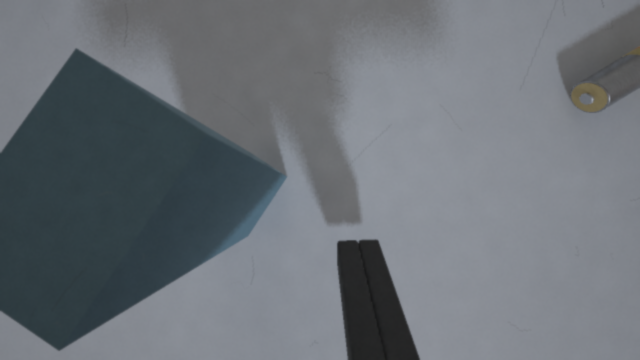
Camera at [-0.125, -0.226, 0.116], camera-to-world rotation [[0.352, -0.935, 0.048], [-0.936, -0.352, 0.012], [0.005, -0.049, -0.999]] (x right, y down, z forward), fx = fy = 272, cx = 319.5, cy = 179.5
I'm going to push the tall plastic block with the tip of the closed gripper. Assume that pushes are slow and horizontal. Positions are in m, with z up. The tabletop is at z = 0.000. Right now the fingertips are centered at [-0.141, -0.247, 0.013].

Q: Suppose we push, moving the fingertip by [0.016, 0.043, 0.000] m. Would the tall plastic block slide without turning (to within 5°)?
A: No

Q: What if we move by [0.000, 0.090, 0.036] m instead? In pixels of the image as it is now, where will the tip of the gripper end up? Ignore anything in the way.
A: [34, 155]

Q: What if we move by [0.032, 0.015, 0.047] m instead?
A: [373, 128]
